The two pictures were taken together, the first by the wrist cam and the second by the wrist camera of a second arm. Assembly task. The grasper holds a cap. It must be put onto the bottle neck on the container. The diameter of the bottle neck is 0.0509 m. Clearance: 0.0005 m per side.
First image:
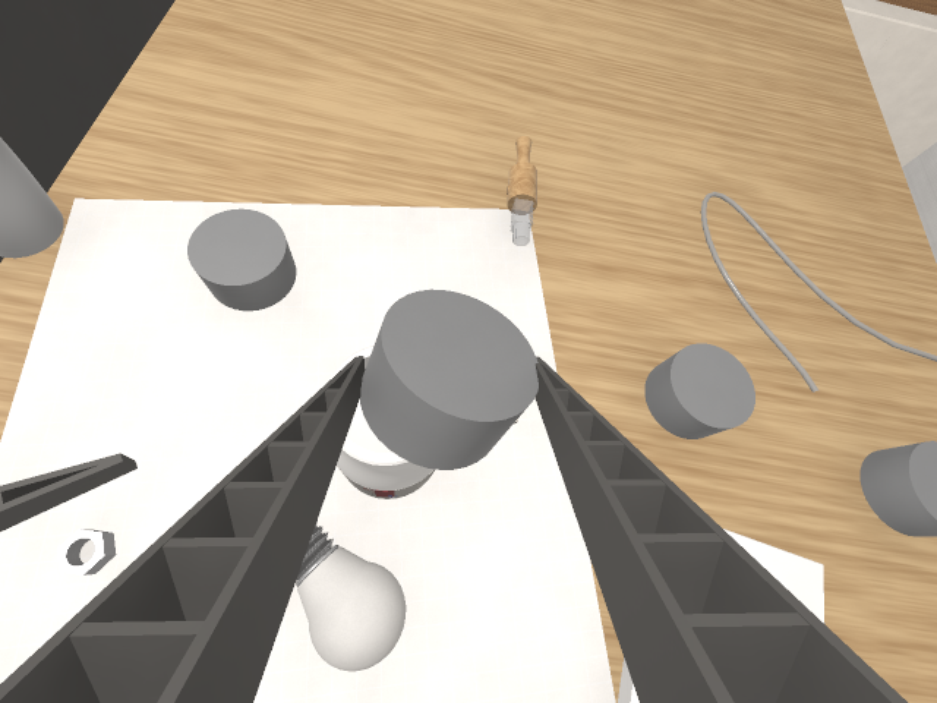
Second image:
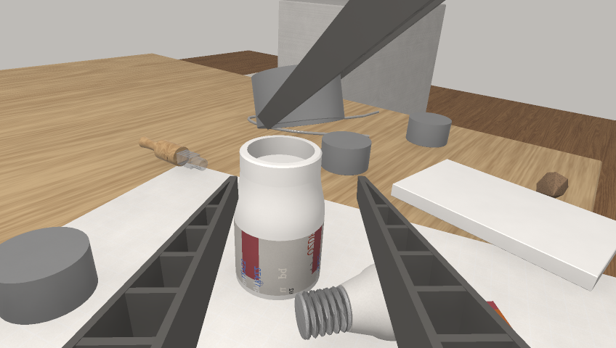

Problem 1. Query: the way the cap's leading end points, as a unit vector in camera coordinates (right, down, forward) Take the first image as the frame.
[-0.37, 0.63, 0.68]
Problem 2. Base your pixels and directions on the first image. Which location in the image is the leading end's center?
(433, 401)
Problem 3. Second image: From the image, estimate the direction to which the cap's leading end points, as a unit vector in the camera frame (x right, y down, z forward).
[0.11, 0.99, 0.07]
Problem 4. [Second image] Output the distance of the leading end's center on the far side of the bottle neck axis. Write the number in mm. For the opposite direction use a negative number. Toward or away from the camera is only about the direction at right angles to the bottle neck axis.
+13.1
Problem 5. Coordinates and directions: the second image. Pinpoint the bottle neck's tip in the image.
(281, 149)
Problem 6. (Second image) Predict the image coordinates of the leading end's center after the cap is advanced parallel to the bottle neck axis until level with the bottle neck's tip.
(300, 142)
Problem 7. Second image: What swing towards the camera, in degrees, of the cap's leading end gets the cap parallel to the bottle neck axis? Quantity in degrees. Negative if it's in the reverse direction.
-22
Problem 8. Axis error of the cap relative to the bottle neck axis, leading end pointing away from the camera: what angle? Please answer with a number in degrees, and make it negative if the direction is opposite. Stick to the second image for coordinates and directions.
-22
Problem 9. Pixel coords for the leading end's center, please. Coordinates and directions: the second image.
(301, 123)
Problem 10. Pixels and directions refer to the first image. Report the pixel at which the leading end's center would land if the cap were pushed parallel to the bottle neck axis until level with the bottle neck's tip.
(430, 410)
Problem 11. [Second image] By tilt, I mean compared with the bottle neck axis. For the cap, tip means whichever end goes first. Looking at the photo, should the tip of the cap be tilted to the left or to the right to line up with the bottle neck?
To the left.
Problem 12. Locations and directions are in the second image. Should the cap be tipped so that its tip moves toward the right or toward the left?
Its tip should move toward the left.
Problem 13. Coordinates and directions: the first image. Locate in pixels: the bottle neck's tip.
(387, 400)
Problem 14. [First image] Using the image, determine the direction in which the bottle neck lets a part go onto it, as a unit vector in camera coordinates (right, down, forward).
[-0.13, 0.38, 0.91]
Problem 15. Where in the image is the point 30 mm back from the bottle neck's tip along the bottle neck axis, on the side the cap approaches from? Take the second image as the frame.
(282, 101)
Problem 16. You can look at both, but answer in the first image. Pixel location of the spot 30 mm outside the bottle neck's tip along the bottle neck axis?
(386, 375)
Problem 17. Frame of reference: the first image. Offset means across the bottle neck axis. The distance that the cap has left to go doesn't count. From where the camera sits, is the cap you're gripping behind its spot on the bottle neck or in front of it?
In front
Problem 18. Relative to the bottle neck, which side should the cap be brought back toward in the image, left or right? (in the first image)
Left
